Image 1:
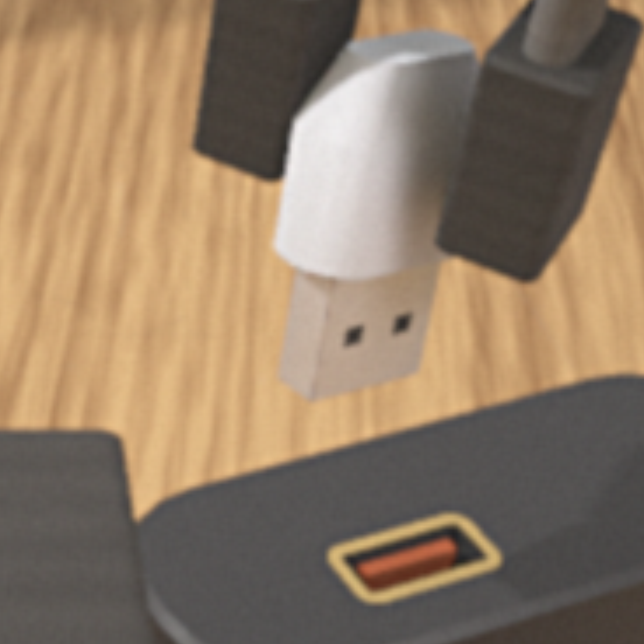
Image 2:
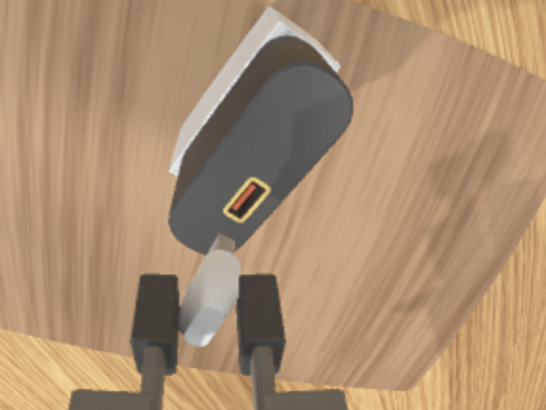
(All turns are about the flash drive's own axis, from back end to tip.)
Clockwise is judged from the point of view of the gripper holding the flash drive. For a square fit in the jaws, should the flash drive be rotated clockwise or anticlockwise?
anticlockwise

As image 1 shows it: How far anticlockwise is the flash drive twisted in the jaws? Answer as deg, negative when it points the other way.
-27
